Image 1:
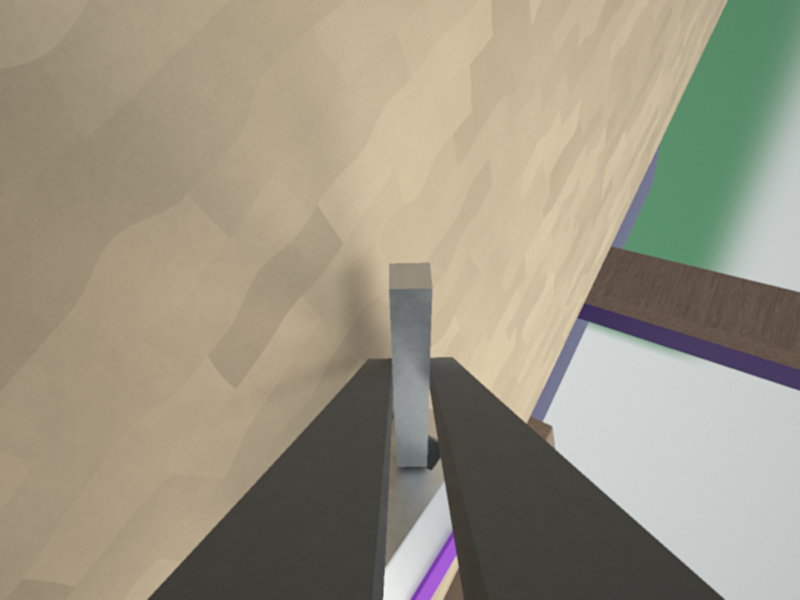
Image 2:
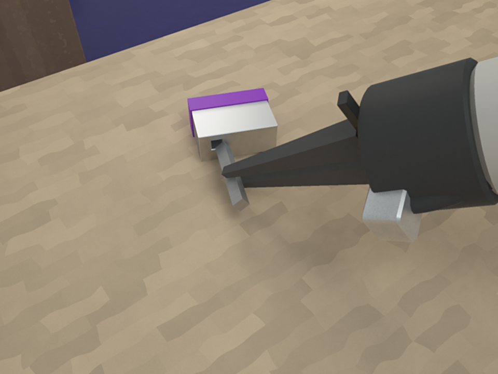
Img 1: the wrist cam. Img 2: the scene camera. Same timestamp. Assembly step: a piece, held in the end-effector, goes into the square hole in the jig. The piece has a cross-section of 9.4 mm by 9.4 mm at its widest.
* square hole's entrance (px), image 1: (426, 450)
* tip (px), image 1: (411, 453)
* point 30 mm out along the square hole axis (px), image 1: (421, 388)
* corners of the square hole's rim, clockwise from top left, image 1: (422, 433), (447, 446), (431, 469), (405, 454)
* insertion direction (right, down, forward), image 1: [0.08, 0.79, 0.61]
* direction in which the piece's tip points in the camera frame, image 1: [0.02, 0.76, 0.65]
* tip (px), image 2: (222, 147)
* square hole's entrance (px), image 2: (217, 144)
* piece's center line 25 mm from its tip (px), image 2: (228, 165)
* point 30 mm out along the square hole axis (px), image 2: (224, 168)
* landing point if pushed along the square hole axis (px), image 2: (222, 146)
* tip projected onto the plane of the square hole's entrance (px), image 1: (411, 456)
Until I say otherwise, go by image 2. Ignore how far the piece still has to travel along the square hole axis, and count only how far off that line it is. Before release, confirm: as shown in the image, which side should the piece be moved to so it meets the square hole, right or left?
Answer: Left
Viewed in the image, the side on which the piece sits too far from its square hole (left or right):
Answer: Right
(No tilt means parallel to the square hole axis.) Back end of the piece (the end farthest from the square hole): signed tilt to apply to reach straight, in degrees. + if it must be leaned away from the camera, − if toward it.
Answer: 4.3°
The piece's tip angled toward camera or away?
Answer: away
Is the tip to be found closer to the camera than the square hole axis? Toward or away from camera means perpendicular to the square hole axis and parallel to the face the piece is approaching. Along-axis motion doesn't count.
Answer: no
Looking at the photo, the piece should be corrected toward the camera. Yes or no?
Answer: Yes
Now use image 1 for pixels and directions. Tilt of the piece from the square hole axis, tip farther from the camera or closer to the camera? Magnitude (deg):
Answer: 2.7° farther
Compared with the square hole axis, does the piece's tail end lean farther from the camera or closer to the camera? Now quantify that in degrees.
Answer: 2.7° closer
